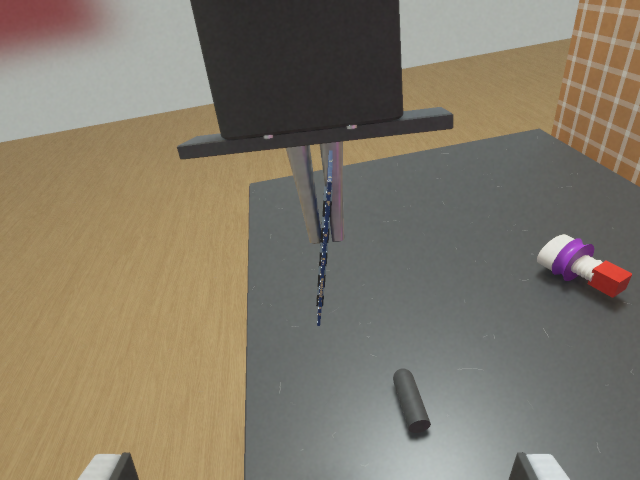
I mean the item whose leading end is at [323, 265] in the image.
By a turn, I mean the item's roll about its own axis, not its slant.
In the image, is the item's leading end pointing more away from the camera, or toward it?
toward
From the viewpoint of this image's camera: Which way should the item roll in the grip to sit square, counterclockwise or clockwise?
counterclockwise
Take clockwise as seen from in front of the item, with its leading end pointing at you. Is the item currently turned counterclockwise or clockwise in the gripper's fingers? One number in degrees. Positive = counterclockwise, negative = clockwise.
-11
